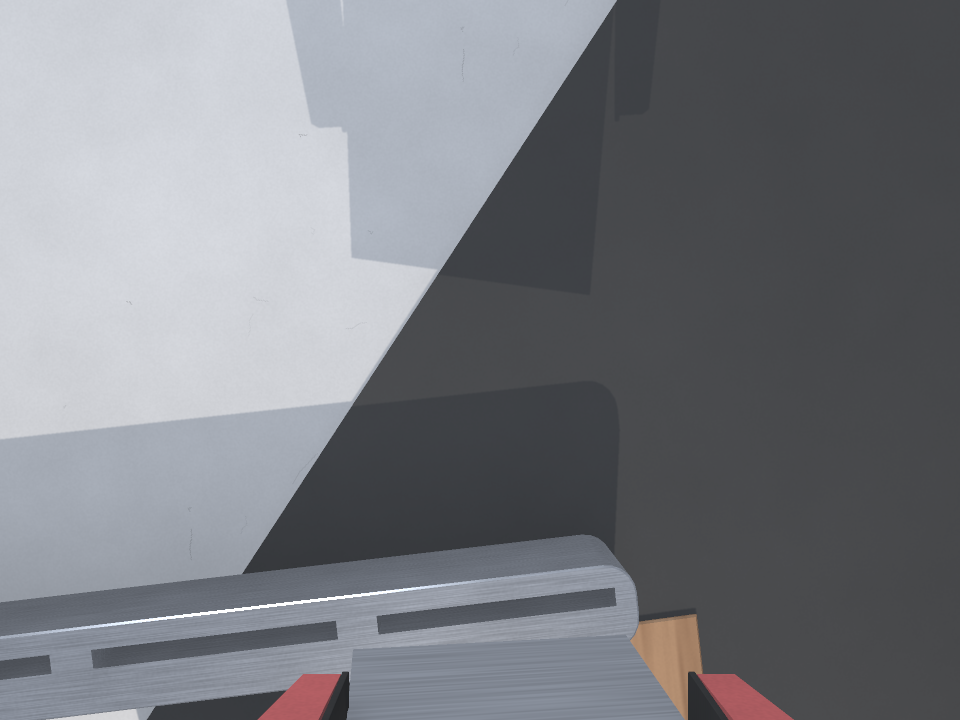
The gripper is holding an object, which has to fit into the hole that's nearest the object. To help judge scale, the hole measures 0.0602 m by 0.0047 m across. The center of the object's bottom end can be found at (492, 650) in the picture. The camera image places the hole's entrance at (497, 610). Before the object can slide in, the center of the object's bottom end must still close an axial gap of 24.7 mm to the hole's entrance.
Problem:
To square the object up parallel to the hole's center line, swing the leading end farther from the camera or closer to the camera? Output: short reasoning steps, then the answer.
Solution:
If it were straight, the object would be seen about 23° from end-on
It's seen about 28° from end-on
Its rear end leans 28 - 23 = 5° farther from the camera, so its leading end points closer to the camera
Answer: farther

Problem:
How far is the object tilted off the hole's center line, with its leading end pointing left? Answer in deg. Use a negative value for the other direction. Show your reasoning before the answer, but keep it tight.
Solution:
Leading end at (492, 650)
20 mm back along its center line: (507, 701)
If it were straight, that would be at (498, 695)
The difference has a component of 7.6 px right
At about 5.27 px/mm, that's 7.6 / 5.27 = 1.4 mm
Its rear end leans asin(1.4 / 20) = 4° that way, so its leading end points left
Answer: 4

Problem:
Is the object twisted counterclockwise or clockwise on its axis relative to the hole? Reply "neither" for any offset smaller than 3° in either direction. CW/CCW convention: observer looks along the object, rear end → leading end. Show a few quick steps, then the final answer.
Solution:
Across its leading end, its midline runs from (353, 658) to (625, 643)
Matched to the hole, that would run from (354, 672) to (624, 629)
So it's rolled about 6° clockwise
Answer: clockwise

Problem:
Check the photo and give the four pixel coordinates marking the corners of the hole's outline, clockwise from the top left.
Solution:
(376, 615), (614, 587), (616, 605), (378, 634)

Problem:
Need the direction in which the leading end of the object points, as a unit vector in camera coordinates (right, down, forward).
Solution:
[-0.12, -0.10, 0.99]
